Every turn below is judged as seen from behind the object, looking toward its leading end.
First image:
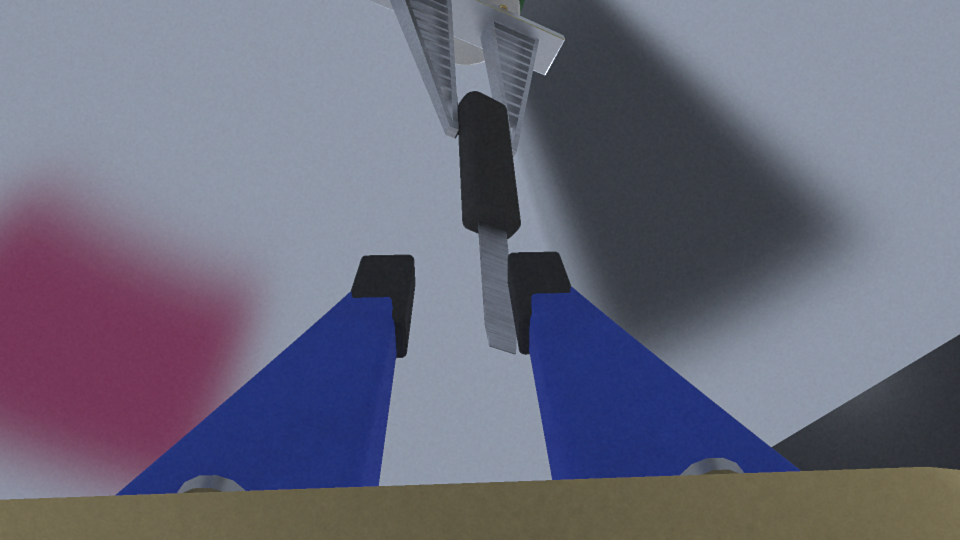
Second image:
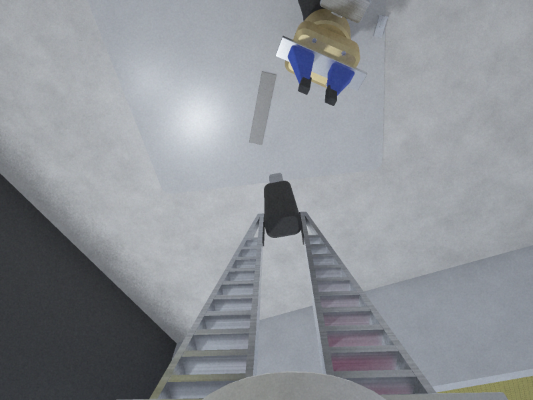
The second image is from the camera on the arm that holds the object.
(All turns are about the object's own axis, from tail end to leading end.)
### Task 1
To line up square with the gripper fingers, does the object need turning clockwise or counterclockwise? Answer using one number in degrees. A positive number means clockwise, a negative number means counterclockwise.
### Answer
7
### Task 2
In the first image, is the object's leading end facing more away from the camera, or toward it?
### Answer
toward
